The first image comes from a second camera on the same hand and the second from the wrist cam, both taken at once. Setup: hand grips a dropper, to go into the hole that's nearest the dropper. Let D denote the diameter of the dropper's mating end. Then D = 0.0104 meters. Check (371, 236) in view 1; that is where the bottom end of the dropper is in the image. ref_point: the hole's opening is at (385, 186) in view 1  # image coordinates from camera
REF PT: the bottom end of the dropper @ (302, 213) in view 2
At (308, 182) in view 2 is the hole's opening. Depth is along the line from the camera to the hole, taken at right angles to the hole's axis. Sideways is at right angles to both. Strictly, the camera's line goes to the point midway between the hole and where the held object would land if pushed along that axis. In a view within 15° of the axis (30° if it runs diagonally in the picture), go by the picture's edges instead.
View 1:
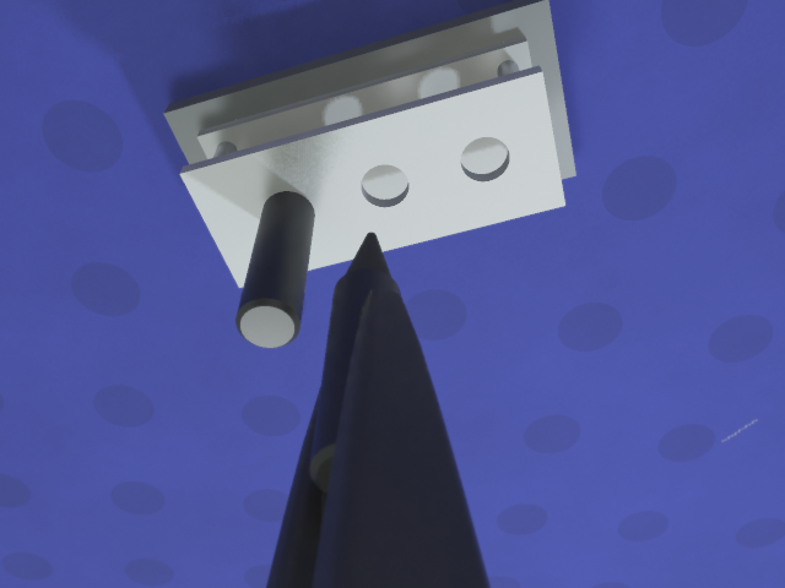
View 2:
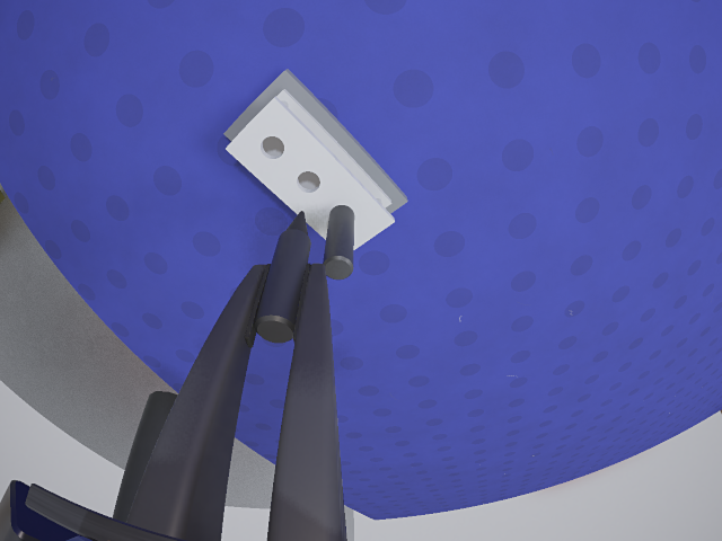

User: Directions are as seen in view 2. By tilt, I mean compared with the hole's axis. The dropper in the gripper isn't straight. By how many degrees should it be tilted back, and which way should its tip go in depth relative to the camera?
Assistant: 2°, tip away from the camera
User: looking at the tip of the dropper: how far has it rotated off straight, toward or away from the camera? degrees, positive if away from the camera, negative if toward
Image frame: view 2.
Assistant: -2°
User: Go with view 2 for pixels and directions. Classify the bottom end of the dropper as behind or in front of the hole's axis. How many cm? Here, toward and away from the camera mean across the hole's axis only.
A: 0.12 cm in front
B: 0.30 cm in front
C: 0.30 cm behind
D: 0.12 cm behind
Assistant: C
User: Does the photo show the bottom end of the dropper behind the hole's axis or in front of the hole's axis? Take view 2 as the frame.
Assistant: Behind
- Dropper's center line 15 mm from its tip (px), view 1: (368, 279)
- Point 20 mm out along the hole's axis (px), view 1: (385, 234)
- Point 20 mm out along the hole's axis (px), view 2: (302, 202)
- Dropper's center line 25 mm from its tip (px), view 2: (292, 251)
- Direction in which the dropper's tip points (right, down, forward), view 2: [-0.03, -0.66, 0.75]
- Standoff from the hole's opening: 2.28 cm
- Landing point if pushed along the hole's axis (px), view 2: (309, 188)
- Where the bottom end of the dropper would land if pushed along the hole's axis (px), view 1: (372, 181)
